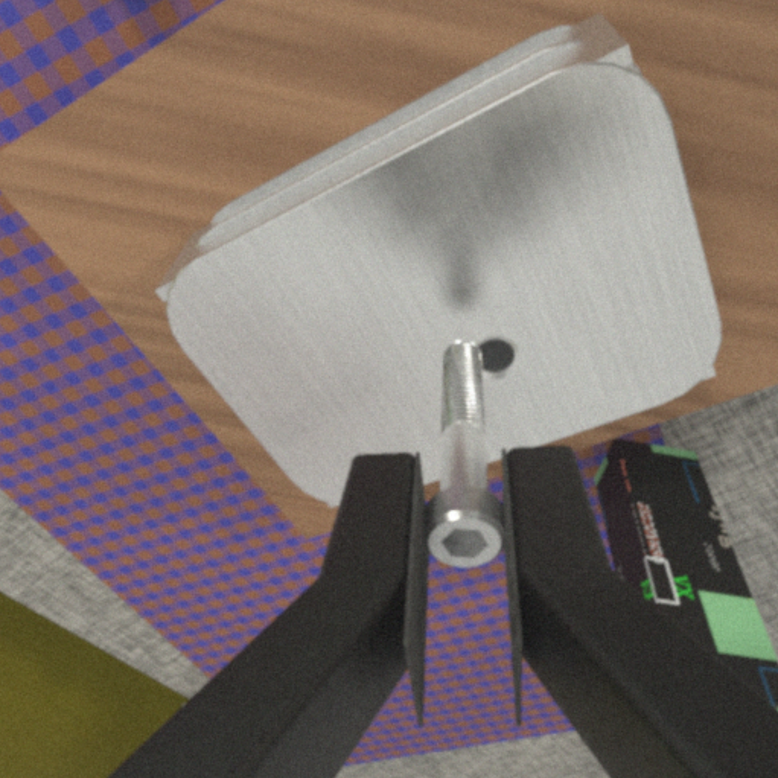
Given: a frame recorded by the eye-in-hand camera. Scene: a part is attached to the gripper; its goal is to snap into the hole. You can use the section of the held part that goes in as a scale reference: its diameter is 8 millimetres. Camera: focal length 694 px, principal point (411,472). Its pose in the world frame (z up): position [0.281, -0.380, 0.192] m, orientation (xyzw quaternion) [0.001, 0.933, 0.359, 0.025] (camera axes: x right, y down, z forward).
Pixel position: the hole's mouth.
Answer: (494,358)
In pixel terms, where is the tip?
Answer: (462,355)
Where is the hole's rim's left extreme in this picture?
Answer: (474,359)
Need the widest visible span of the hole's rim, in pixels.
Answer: 41 px
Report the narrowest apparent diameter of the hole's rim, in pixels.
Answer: 34 px
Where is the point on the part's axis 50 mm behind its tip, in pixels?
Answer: (464,536)
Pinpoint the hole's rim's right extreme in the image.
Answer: (515,356)
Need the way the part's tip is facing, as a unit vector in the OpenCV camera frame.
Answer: [0.05, -0.67, 0.74]
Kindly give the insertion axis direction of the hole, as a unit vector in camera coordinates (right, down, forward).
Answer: [0.05, -0.67, 0.74]
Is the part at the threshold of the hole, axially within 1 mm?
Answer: no
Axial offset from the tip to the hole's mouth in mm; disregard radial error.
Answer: 13 mm
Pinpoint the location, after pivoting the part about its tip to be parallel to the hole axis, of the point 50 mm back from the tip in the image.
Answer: (464,536)
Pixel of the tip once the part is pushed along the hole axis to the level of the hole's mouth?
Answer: (461,323)
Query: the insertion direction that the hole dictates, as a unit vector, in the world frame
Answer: [0.00, 0.00, -1.00]
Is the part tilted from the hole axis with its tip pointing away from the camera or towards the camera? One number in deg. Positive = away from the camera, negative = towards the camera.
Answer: 0
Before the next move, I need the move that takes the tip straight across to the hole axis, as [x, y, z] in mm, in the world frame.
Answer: [-7.7, 8.7, 0.0]
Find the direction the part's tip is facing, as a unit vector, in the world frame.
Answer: [0.00, 0.00, -1.00]
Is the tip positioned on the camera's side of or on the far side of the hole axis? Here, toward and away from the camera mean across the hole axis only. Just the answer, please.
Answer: camera's side
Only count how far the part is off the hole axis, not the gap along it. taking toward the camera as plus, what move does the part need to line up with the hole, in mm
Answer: -9 mm
